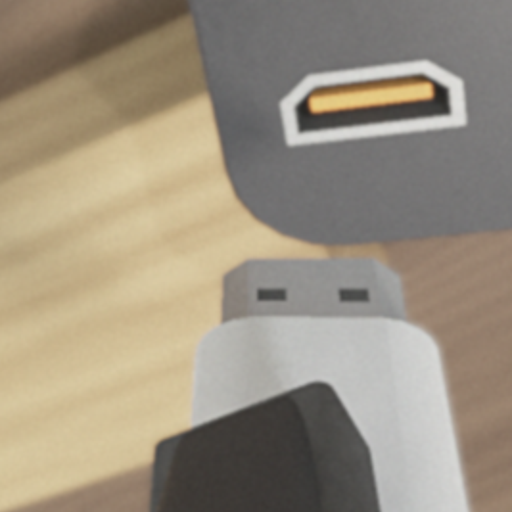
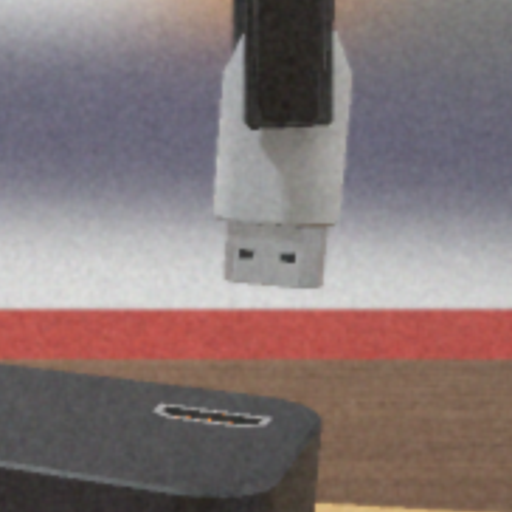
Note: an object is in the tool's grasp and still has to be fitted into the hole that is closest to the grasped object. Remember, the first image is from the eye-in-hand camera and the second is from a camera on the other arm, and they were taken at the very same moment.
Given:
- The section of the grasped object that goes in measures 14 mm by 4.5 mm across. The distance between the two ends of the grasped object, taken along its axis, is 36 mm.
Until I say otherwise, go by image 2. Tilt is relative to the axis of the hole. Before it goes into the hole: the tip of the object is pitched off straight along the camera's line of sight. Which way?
Toward the lens
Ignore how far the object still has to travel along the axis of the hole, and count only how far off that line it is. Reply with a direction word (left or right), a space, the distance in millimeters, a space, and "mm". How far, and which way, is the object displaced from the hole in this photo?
right 7.2 mm
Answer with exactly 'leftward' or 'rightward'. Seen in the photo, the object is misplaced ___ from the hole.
rightward
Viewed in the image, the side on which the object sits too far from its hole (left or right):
Right
